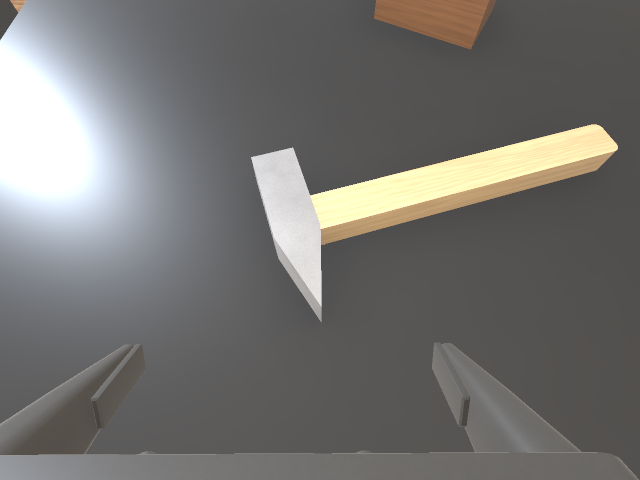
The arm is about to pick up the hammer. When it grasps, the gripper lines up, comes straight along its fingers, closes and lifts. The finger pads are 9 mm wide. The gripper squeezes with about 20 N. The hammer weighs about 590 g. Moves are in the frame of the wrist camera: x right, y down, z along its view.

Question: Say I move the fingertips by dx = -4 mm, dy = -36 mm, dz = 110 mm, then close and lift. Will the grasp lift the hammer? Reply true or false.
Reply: true

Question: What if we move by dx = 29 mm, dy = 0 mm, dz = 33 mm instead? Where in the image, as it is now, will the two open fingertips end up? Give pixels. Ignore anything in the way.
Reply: [253, 331] and [480, 330]

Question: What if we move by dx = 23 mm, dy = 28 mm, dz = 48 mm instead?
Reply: [244, 387] and [452, 386]

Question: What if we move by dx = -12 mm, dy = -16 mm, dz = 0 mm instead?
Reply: [105, 306] and [393, 304]

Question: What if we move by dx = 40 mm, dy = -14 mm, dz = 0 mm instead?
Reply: [271, 312] and [559, 311]
